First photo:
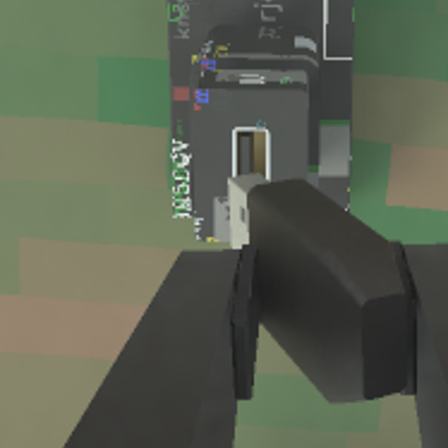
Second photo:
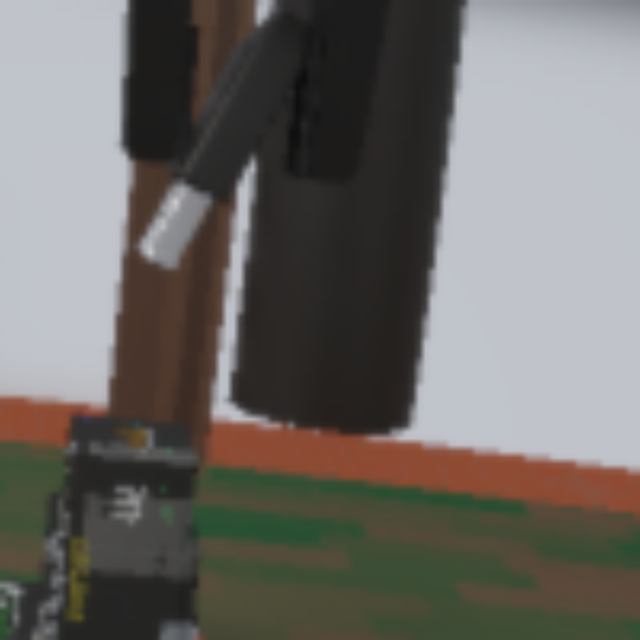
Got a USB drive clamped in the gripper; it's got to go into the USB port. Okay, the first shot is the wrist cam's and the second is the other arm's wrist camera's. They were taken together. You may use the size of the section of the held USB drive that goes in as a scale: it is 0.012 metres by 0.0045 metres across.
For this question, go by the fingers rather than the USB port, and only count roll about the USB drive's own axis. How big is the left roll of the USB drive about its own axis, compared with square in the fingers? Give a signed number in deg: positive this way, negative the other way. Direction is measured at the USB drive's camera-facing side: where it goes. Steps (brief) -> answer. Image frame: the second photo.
Across its tip, its midline runs from [140, 253] to [167, 268]
Square in the fingers, that would run from [140, 253] to [167, 268]
So it's rolled about 0°
Answer: 0
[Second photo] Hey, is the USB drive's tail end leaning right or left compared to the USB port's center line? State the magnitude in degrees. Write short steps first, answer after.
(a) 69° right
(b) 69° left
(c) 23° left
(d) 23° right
Tip at [154, 260]
30 mm back along its center line: [256, 80]
If it were straight, that would be at [175, 53]
The difference has a component of 83.4 px right
At about 7.05 px/mm, that's 83.4 / 7.05 = 11.8 mm
Its tail end leans asin(11.8 / 30) = 23° that way, so its tip points left
Answer: d
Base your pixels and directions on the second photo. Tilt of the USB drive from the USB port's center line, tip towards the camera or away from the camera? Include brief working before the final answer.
If it were straight, the USB drive would be seen about 84° from end-on
It's seen about 88° from end-on
Its tail end leans 88 - 84 = 4° away from the camera, so its tip points towards the camera
Answer: towards
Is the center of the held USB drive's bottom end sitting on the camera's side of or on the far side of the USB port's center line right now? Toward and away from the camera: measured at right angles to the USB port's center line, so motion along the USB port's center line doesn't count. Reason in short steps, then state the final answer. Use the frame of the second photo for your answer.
The second photo: tip at [154, 260], USB port at [130, 437]
The first photo: tip at [245, 217], USB port at [250, 167]
Let g be the gap along the axis, d the offset away from the second photo's camera, and s the offset to the right in the second photo
s ≈ 0.7 mm
In the second photo it looks 25.7 mm out along the axis: 0.97 g + 0.23 d = 25.7
In the first photo it looks 6.6 mm out along the axis: 0.33 g - 0.94 d - 0.1 s = 6.6
Solving: g = 26.0 mm, d = 2.0 mm
Answer: far side
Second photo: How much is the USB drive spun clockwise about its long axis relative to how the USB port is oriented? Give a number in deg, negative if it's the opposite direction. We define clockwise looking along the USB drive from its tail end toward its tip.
-2
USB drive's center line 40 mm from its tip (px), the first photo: [383, 346]
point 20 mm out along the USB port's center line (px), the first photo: [242, 214]
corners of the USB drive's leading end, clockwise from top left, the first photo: [227, 177], [259, 171], [263, 255], [232, 261]
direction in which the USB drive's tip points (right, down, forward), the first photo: [-0.41, -0.24, 0.88]
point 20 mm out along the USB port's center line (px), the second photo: [145, 302]
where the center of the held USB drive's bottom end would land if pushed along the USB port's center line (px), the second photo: [135, 435]
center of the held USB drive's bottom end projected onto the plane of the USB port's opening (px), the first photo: [255, 155]
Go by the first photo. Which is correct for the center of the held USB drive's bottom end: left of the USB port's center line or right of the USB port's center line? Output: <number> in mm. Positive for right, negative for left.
0.5
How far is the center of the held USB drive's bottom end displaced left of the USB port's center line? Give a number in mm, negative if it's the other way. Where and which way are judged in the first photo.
-0.5
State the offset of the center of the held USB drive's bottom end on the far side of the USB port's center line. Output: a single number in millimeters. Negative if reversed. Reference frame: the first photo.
-2.1
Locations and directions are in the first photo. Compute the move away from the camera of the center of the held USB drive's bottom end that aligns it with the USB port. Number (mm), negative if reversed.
2.1
